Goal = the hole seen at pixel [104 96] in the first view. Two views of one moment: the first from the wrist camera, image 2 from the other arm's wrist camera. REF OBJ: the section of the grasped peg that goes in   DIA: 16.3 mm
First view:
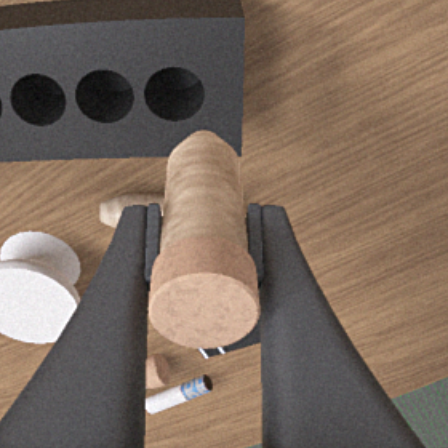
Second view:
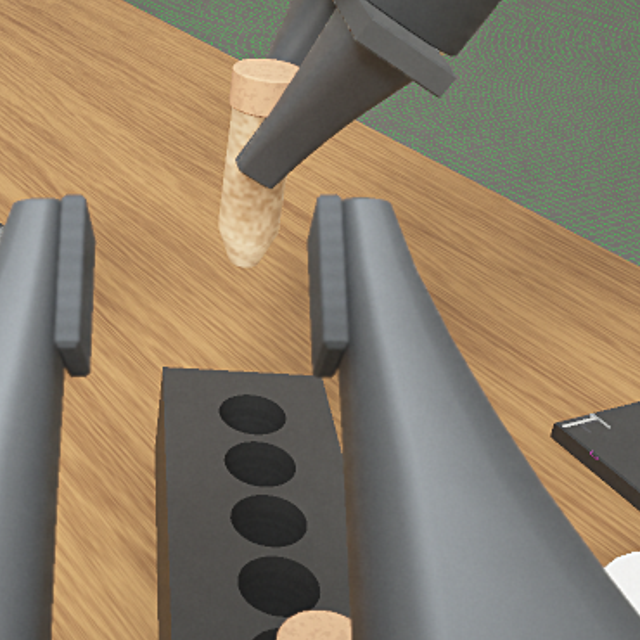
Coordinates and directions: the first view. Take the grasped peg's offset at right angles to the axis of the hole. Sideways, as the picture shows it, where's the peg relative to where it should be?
Too far right
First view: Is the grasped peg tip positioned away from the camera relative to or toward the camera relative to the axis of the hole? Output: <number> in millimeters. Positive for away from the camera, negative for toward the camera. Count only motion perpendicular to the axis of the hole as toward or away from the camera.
-13.9
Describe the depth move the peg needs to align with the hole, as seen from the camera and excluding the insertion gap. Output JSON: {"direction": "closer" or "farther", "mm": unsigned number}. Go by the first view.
{"direction": "farther", "mm": 13.9}
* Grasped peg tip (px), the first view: (203, 145)
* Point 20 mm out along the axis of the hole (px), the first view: (94, 126)
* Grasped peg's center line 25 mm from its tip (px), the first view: (203, 208)
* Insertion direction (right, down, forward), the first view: [0.02, -0.64, 0.77]
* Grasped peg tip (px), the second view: (243, 259)
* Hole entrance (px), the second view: (260, 463)
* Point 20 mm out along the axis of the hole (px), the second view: (269, 401)
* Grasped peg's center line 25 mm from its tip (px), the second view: (255, 175)
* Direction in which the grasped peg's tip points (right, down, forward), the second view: [-0.09, 0.88, 0.46]
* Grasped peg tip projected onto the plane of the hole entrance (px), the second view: (226, 394)
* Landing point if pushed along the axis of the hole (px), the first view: (203, 74)
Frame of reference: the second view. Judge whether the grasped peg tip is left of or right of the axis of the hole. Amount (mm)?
12.0 mm left
